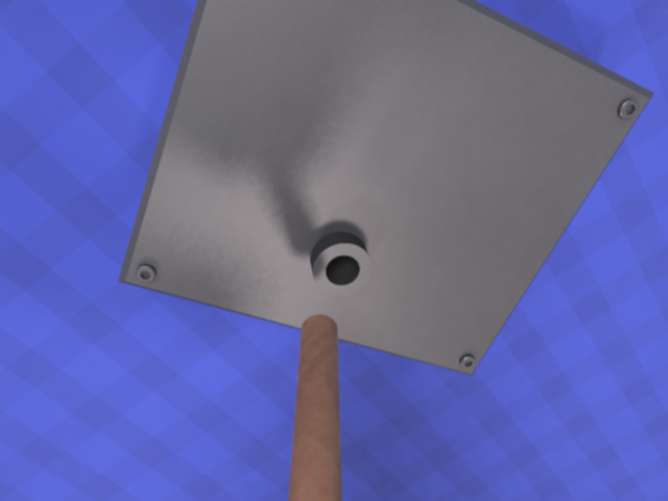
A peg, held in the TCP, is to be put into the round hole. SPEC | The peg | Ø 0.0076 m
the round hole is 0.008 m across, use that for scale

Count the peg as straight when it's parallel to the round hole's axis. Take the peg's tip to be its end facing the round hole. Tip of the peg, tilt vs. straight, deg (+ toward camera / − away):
-2°
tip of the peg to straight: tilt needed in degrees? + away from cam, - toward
-2°
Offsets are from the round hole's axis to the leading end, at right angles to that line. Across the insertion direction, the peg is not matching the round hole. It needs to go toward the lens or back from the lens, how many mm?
Toward the lens, 3.9 mm.
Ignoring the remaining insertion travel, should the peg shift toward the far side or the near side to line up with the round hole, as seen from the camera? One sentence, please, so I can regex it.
It should shift toward the near side.
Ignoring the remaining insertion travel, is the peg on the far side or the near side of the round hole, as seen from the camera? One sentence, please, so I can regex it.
It is on the far side.
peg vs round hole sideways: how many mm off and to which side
8.0 mm, left
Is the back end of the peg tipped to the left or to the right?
left
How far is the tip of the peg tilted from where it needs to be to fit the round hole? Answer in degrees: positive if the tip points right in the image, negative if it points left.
+7°
